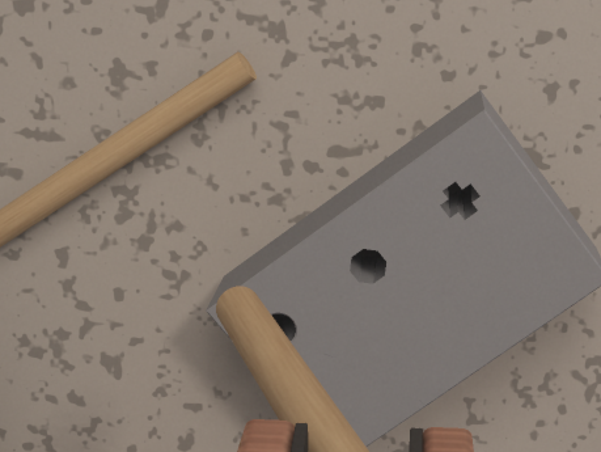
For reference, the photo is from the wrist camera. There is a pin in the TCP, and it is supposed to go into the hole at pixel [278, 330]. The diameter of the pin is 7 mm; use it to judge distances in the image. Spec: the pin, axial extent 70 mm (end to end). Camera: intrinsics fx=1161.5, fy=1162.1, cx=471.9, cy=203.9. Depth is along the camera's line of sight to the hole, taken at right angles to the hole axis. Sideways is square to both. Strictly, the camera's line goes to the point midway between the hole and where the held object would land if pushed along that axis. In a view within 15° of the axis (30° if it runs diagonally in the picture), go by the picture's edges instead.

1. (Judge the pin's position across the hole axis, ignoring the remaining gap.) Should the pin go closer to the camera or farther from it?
Farther
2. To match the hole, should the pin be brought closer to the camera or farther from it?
Farther
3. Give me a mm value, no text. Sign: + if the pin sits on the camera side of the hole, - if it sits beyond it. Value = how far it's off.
26
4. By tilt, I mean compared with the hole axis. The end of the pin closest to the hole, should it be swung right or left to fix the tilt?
It should be swung right.
